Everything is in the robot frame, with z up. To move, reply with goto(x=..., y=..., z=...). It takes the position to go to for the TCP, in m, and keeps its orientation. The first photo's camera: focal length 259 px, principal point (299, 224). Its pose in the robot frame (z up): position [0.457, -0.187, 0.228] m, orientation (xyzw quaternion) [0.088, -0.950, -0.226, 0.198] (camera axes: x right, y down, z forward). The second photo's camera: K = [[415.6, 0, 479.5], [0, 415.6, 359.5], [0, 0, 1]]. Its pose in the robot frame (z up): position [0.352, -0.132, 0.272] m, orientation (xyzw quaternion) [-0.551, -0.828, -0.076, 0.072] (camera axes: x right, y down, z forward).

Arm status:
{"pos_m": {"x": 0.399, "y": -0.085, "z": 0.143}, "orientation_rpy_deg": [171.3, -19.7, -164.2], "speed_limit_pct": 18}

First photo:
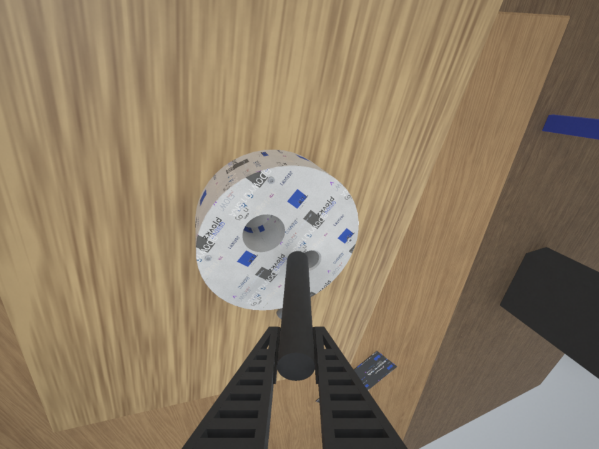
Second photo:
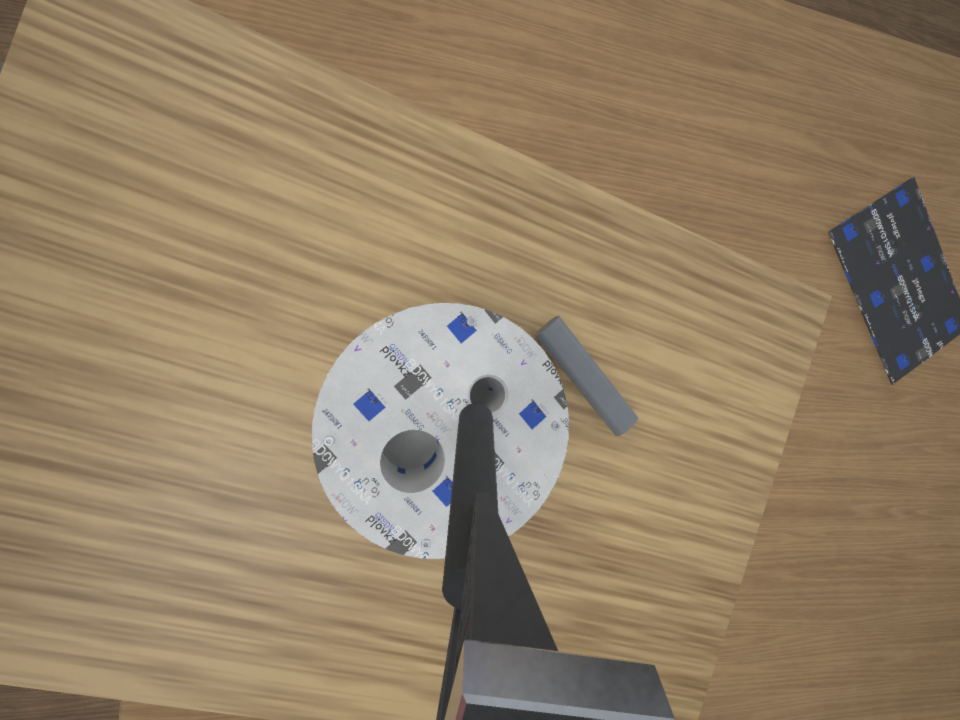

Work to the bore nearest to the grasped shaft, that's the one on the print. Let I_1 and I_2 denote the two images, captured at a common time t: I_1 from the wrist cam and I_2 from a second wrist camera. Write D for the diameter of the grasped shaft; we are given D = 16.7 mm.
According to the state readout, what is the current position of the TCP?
{"x": 0.399, "y": -0.085, "z": 0.143}

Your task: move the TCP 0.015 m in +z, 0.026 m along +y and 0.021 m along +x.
goto(x=0.420, y=-0.059, z=0.158)

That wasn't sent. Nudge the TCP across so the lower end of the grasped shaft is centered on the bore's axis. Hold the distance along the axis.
goto(x=0.386, y=-0.083, z=0.143)

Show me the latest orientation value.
[171.3, -19.7, -164.2]
